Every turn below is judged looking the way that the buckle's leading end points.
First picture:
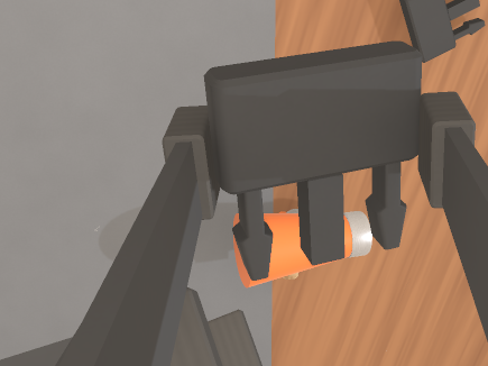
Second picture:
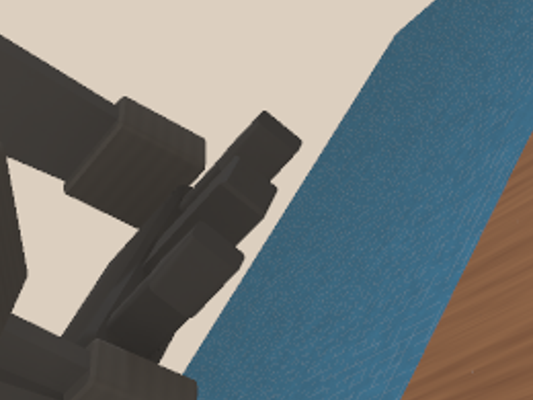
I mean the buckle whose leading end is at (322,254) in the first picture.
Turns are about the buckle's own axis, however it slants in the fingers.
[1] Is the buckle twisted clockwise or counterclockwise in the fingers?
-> Counterclockwise
